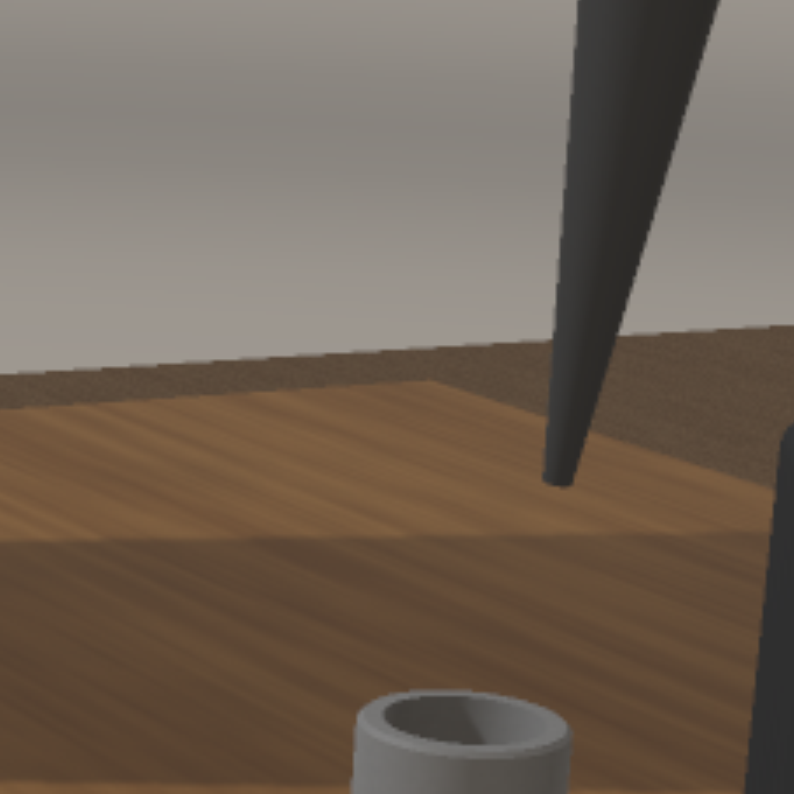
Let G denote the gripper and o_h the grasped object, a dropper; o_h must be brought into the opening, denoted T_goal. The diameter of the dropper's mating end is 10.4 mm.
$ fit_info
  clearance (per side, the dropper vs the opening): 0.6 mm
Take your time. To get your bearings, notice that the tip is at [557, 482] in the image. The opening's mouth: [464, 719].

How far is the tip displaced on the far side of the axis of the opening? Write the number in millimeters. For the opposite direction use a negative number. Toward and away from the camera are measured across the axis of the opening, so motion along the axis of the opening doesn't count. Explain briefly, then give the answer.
Tip at [557, 482], opening at [464, 719]
Gap along the axis ≈ 16.8 mm
Pushed straight in, it lands at [537, 715]
Its miss has a component of 10.5 px to the far side
Scale that way ≈ 4.13 px/mm
Offset = 10.5 / 4.13 = 2.5 mm
Answer: 2.5
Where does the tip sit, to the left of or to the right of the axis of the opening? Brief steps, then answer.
Tip at [557, 482], opening at [464, 719]
Gap along the axis ≈ 16.8 mm
Pushed straight in, it lands at [537, 715]
Its miss has a component of 72.6 px right
Scale that way ≈ 14.38 px/mm
Offset = 72.6 / 14.38 = 5.0 mm
Answer: right
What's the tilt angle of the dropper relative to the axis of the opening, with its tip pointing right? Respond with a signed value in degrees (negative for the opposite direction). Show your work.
Tip at [557, 482]
20 mm back along its center line: [610, 199]
If it were straight, that would be at [581, 192]
The difference has a component of 28.7 px right
At about 15.08 px/mm, that's 28.7 / 15.08 = 1.9 mm
Its top leans asin(1.9 / 20) = 5° that way, so its tip points left
Answer: -5
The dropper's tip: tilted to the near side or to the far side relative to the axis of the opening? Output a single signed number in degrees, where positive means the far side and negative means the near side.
4
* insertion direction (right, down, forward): [-0.05, 0.97, 0.26]
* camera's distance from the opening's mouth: 21.2 cm
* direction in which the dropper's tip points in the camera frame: [-0.13, 0.93, 0.34]
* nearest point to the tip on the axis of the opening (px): [482, 484]
